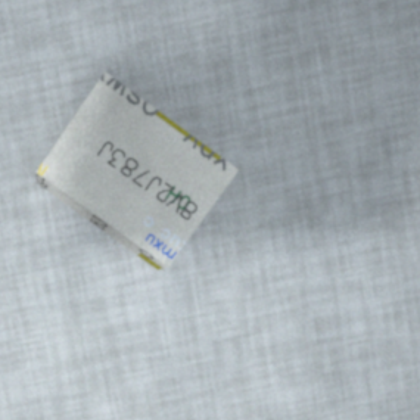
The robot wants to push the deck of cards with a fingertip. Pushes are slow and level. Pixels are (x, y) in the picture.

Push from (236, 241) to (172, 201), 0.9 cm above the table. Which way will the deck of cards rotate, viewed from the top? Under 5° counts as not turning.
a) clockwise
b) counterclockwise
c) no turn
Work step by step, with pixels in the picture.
In the picture, it goes mostly left.
The center of mass is at (132, 176).
The push's line passes through the center of mass.
Pushing left, through the center of mass, slides it with almost no turn.
Answer: c
